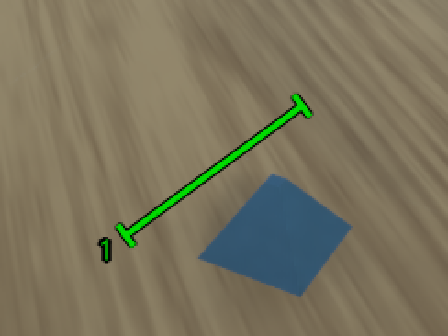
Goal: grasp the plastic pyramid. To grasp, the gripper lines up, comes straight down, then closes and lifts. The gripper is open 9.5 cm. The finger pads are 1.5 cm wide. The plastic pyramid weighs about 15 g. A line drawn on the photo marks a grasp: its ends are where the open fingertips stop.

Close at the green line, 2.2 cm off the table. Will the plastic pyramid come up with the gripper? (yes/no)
no
